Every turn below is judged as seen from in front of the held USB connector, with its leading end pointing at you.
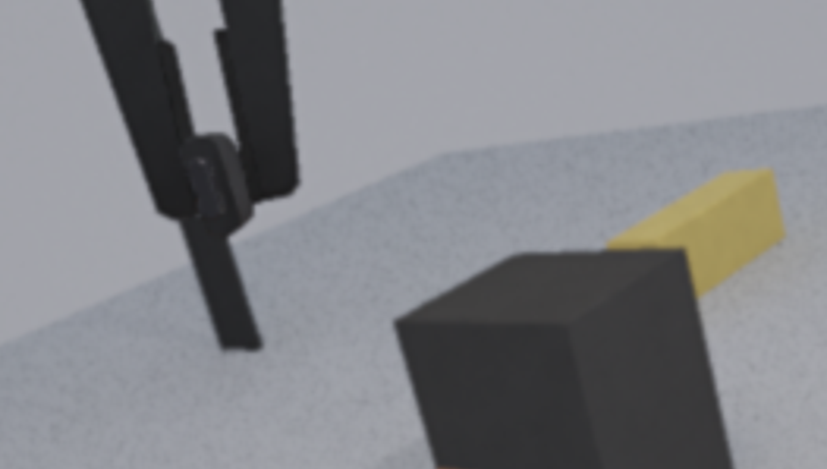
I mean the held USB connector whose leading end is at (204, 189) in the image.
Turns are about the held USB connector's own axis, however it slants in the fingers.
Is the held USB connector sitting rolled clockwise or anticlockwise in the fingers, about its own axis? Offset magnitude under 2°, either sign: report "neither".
Anticlockwise
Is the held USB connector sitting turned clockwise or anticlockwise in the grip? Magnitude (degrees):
4.3° anticlockwise
